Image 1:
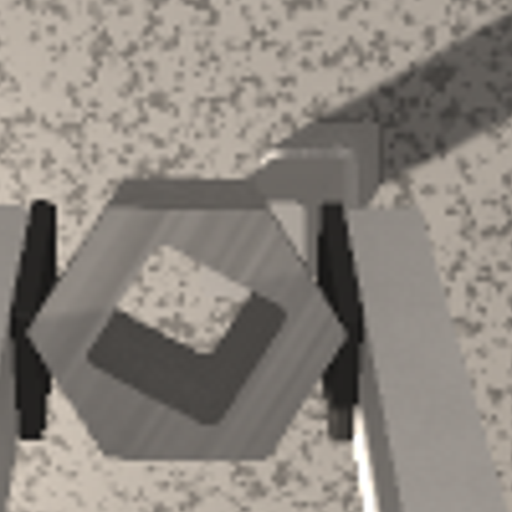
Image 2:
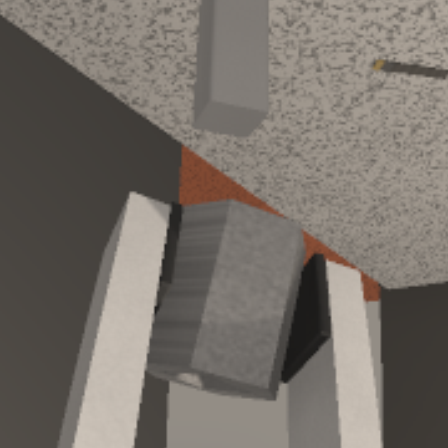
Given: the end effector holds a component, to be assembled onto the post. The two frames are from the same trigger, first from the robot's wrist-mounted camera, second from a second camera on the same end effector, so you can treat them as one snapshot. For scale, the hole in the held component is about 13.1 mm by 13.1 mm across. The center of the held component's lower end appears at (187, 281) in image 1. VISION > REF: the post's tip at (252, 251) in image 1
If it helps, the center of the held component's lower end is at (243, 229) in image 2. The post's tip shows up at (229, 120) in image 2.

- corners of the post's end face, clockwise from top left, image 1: (202, 201), (304, 203), (304, 299), (201, 297)
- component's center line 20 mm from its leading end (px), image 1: (186, 315)
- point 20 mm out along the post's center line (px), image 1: (224, 279)
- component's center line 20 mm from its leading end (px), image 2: (219, 328)
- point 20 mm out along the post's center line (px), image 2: (226, 212)
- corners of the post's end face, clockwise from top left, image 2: (210, 100), (270, 112), (247, 138), (190, 128)
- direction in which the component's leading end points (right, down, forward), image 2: [0.22, -0.87, 0.45]
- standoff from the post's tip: 23.0 mm
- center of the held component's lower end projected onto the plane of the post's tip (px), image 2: (245, 124)
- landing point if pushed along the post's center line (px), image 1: (224, 248)

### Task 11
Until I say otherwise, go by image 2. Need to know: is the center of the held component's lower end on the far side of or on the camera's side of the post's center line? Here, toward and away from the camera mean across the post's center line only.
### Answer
far side

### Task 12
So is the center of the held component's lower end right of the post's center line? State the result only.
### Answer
yes

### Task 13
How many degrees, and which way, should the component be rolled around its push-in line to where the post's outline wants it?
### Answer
30° counterclockwise.

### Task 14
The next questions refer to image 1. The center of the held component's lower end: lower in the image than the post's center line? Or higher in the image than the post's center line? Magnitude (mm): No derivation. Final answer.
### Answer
0.2 mm higher

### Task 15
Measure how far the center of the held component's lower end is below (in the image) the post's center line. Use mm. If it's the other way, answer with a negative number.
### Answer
-0.2
